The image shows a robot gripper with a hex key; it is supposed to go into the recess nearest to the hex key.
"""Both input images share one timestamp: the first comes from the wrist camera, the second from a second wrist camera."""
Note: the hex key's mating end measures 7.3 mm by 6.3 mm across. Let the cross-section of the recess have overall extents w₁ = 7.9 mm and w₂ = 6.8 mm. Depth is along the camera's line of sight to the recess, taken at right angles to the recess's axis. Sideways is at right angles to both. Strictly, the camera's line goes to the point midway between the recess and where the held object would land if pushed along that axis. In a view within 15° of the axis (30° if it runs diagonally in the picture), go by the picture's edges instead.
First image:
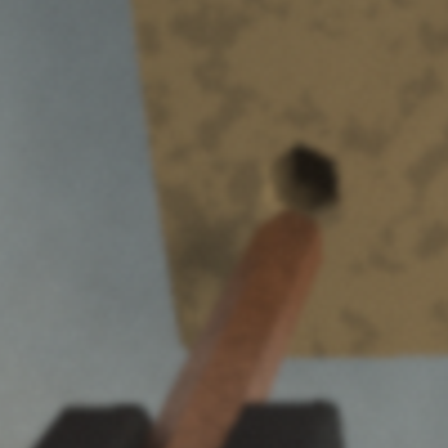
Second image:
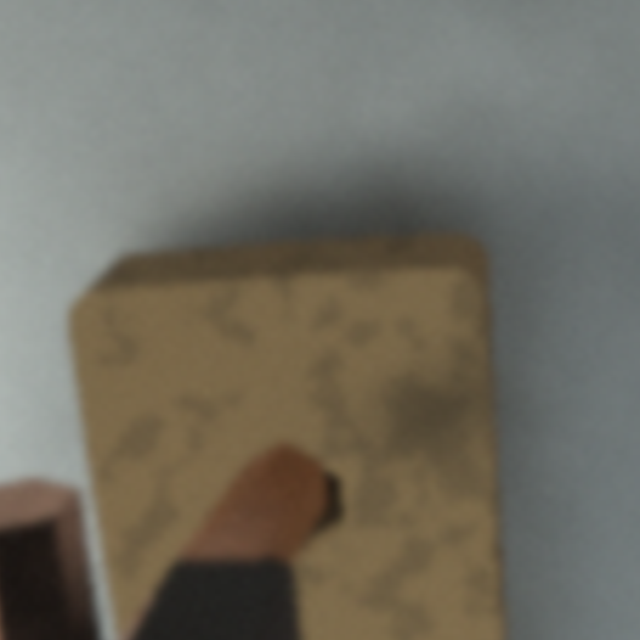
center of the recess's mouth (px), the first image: (301, 182)
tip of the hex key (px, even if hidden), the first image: (291, 240)
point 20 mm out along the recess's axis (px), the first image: (243, 251)
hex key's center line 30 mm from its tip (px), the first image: (225, 382)
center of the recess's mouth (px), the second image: (302, 502)
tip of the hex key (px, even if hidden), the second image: (287, 481)
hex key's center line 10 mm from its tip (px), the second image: (257, 527)
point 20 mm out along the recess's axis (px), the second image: (268, 604)
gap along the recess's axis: 5.7 mm
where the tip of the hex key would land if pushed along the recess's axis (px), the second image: (297, 456)
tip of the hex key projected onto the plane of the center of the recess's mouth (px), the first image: (306, 220)

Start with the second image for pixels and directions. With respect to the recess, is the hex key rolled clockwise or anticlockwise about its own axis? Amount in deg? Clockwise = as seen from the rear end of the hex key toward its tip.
clockwise, 1°

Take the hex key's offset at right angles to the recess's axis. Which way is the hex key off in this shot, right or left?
It's off to the left.

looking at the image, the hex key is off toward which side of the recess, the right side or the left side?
the left side

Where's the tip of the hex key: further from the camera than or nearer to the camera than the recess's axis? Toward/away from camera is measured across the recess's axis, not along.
nearer

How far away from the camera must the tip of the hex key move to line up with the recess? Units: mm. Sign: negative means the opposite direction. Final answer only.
3.8

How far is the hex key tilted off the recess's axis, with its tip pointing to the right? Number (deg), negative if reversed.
5

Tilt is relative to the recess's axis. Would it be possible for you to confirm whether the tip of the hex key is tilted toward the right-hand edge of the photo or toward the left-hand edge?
It is tilted toward the right-hand edge.

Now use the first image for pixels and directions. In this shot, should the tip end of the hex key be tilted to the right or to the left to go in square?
It should be tilted to the right.

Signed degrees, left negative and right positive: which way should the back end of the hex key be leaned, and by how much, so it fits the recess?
-5°
